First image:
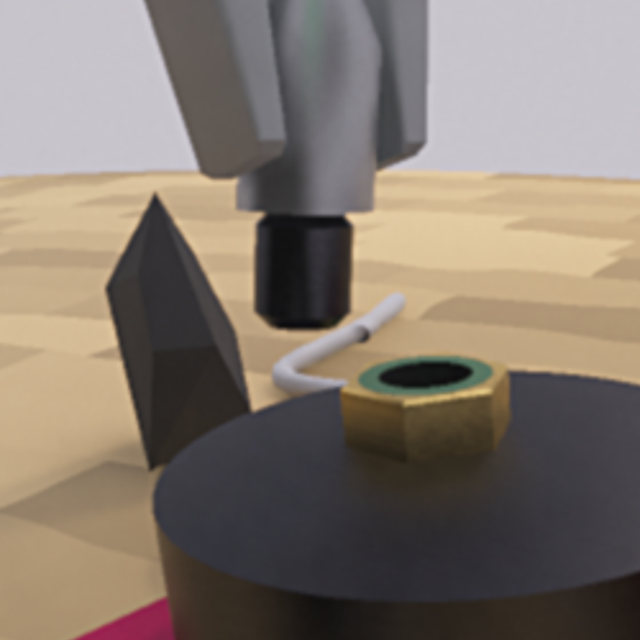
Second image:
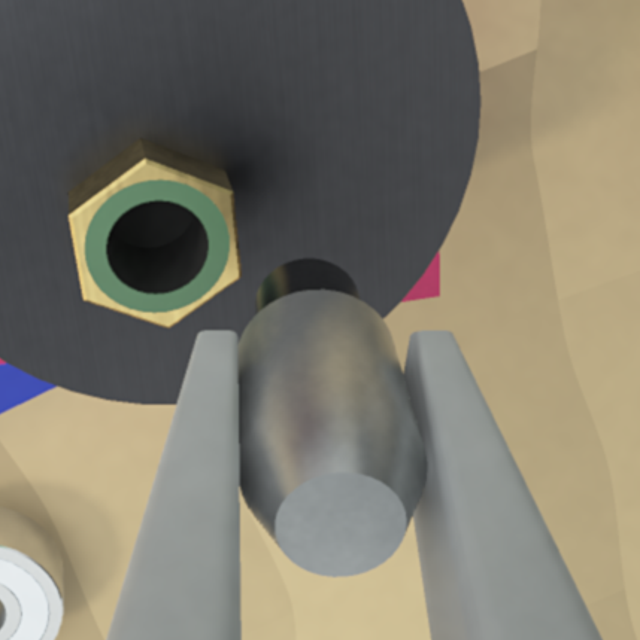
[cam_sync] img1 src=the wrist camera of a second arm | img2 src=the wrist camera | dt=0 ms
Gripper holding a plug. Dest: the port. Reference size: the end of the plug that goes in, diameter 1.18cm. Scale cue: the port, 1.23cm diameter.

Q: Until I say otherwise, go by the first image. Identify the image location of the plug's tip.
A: [302, 325]
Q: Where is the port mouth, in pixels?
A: [425, 374]
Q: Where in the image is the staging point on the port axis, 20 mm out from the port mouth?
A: [416, 220]
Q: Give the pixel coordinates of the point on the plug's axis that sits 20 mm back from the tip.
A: [306, 158]
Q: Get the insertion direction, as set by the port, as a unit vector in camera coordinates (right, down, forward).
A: [0.04, 0.90, 0.44]
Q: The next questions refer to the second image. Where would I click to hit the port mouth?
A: [157, 248]
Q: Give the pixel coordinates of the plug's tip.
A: [306, 298]
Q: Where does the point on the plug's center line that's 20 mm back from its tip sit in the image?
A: [320, 391]
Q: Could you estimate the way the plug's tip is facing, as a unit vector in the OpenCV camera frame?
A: [0.00, -0.44, 0.90]
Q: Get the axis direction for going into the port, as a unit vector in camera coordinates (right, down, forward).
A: [-0.14, -0.43, 0.89]
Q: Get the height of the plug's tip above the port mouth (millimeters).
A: 10
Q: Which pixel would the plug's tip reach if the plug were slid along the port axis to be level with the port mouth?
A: [290, 263]
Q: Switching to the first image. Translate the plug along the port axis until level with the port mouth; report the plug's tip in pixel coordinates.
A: [309, 401]
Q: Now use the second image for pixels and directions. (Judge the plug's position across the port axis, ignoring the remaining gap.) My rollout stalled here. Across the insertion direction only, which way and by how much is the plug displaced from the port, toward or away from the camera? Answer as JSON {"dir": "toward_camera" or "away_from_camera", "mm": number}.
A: {"dir": "away_from_camera", "mm": 8}
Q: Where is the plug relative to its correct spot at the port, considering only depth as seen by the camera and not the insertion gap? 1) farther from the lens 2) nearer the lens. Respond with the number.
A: 1
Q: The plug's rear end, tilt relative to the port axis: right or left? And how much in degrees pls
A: 8 degrees left
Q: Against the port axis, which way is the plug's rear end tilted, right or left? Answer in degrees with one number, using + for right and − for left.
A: -8
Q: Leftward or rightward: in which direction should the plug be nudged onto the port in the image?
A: Leftward
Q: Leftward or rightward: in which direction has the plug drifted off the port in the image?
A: Rightward
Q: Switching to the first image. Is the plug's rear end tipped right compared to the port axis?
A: yes
